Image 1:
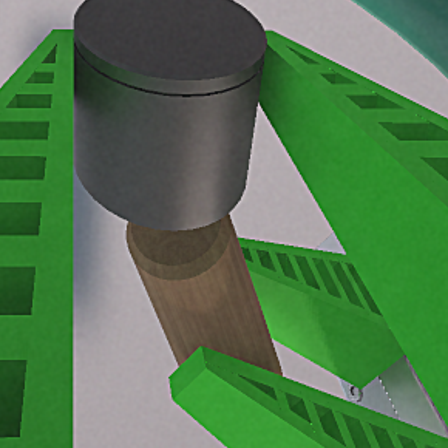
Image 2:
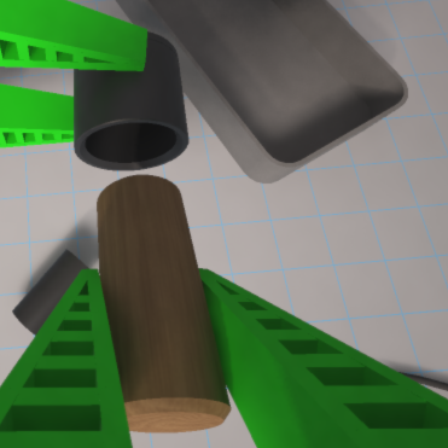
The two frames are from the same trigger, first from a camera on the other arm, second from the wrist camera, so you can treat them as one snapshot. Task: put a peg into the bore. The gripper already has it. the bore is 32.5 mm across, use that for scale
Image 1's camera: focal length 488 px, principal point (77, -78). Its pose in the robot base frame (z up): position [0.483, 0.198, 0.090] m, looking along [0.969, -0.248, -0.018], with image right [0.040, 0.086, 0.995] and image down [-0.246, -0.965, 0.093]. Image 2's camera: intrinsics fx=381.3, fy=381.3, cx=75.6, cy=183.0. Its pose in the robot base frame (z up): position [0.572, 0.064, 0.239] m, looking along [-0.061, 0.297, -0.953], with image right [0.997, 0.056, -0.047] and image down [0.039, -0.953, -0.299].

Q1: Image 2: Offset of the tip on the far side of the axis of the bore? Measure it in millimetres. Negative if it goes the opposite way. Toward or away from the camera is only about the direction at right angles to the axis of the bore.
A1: -5.5
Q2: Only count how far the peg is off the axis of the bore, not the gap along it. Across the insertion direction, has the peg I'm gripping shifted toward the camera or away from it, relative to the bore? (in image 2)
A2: It has shifted toward the camera.
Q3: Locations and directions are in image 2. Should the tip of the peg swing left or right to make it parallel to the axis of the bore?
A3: Right
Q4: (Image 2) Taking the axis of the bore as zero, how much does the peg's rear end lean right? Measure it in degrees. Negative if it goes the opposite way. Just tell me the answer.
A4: 3
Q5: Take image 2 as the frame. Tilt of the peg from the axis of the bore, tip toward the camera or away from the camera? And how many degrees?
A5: 20 degrees away
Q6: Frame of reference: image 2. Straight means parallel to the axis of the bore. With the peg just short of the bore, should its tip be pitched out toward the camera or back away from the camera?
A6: Out toward the camera
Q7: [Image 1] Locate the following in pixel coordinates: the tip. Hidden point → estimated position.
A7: (174, 220)
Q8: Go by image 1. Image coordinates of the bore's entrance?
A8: (157, 154)
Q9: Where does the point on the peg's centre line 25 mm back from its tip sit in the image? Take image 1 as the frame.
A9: (200, 288)
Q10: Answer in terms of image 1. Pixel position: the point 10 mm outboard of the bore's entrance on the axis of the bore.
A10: (155, 187)
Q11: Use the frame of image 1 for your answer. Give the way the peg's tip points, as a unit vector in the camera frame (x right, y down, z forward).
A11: [-0.33, -0.90, -0.28]
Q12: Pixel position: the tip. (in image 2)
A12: (138, 198)
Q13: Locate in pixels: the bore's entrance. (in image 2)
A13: (130, 148)
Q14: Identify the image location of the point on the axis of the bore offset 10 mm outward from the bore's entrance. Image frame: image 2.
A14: (132, 174)
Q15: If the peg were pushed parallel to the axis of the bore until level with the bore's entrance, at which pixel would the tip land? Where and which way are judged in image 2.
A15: (134, 141)
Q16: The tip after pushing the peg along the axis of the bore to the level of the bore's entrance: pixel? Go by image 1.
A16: (180, 153)
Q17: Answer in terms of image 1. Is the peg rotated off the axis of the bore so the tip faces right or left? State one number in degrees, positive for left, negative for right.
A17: 20
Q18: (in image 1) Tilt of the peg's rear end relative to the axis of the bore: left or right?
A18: Right
